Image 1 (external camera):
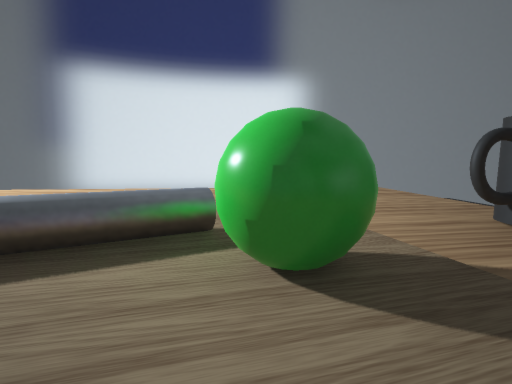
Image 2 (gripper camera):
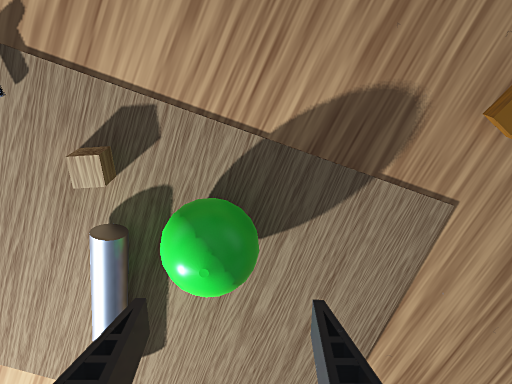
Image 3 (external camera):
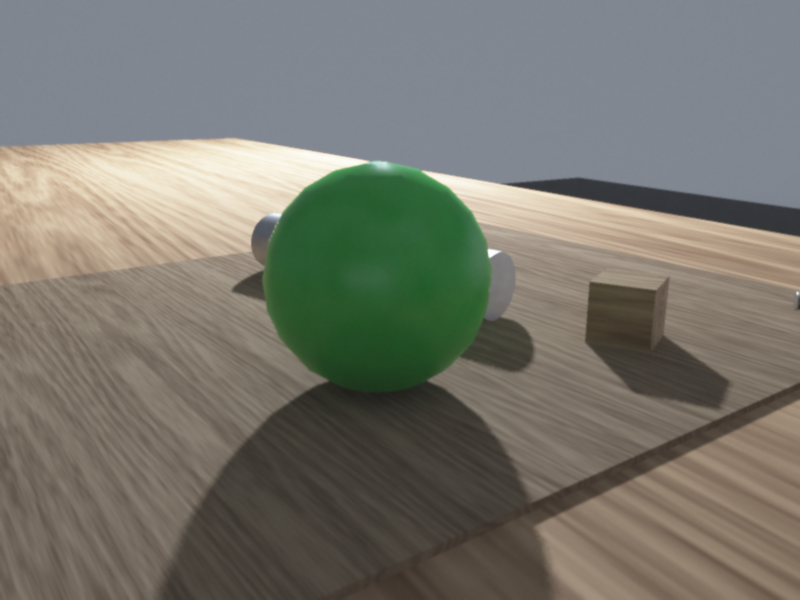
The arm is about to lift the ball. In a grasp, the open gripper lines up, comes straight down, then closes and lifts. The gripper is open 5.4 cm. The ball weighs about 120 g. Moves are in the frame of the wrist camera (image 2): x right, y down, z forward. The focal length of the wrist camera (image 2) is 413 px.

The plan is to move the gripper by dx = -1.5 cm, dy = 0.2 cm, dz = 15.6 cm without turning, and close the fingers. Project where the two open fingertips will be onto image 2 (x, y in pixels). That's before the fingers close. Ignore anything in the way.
(184, 253) and (260, 253)

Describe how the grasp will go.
A finger hits the ball on the way in.
